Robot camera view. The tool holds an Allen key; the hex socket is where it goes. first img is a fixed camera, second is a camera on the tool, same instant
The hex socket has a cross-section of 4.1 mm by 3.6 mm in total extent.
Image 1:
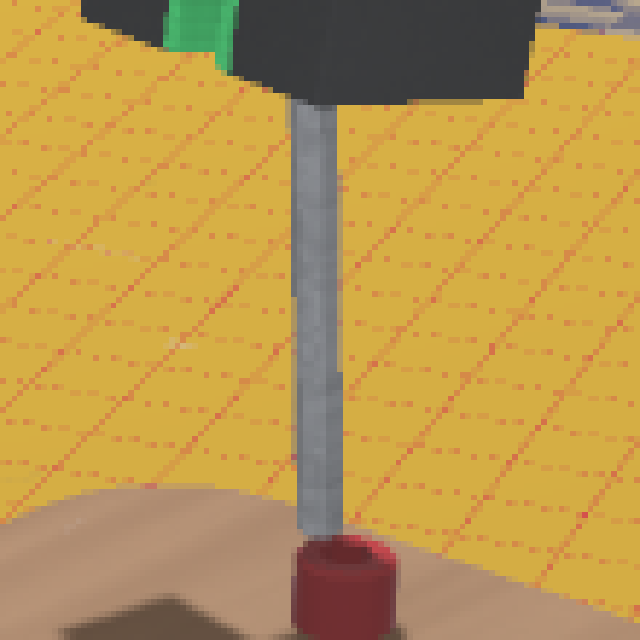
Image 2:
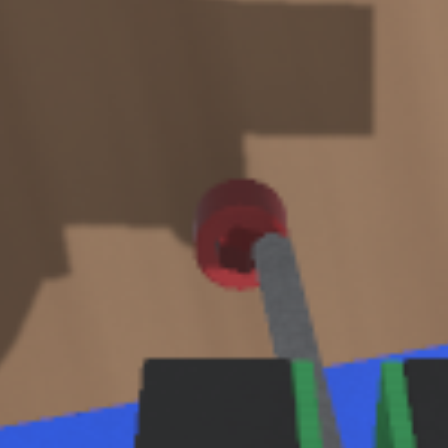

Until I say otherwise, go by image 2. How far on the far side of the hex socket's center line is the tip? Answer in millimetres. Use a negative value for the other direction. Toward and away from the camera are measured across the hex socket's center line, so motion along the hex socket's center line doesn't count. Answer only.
-0.3
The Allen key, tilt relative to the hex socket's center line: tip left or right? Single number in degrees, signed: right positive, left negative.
-4
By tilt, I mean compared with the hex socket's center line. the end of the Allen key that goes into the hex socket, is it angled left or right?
left
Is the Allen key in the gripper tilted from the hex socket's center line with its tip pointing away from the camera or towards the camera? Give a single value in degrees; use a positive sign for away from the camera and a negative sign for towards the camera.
+1
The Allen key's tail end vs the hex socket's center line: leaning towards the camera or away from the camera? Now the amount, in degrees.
Towards, 1°
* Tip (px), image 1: (320, 532)
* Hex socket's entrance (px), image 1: (346, 553)
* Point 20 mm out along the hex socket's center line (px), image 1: (361, 271)
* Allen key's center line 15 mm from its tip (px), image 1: (316, 318)
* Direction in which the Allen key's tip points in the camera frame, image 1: [0.03, 0.96, 0.29]
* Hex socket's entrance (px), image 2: (241, 250)
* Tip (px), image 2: (272, 250)
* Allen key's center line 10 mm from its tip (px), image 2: (287, 312)
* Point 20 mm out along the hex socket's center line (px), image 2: (246, 385)
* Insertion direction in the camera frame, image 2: [0.03, -0.53, 0.85]
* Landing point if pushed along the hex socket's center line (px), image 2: (272, 245)
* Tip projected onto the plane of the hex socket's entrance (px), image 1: (319, 543)
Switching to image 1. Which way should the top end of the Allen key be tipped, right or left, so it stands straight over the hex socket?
It should be tipped right.
